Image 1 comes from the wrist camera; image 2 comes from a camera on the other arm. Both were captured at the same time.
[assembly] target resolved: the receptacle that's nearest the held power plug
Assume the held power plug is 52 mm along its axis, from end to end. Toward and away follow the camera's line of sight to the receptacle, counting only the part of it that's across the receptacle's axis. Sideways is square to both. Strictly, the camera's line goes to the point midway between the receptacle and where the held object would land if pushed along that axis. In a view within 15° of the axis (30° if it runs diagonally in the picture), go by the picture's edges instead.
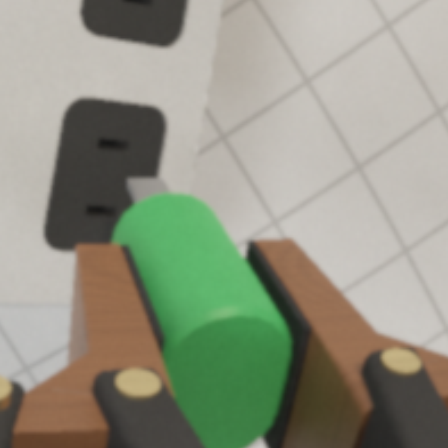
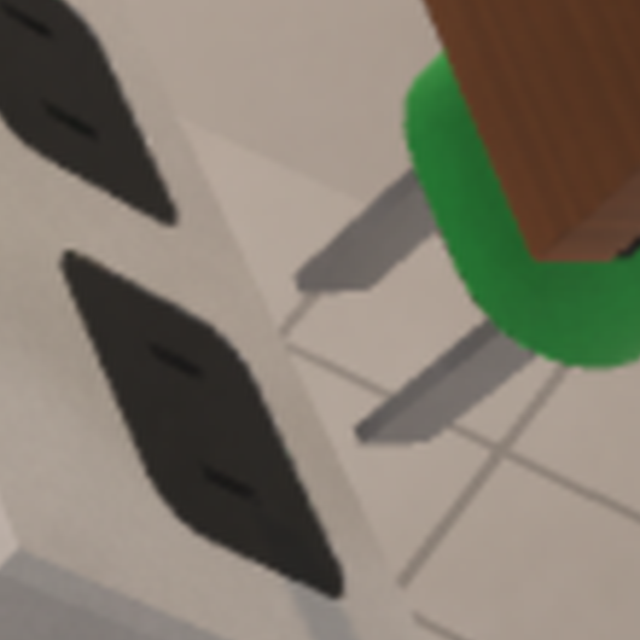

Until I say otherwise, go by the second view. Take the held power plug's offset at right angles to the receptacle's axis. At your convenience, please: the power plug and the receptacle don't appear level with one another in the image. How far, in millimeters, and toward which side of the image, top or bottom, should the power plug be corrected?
Toward the top, 3.6 mm

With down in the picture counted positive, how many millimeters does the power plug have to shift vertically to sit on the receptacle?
-3.6 mm

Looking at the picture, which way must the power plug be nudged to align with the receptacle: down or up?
Up

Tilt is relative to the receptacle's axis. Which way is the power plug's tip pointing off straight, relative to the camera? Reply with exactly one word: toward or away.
away

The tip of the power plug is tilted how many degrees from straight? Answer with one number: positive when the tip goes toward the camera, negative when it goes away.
-22°

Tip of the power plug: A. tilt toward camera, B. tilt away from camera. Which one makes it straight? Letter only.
A

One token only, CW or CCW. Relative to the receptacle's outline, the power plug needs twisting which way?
CW

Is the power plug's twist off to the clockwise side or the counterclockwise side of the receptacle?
counterclockwise
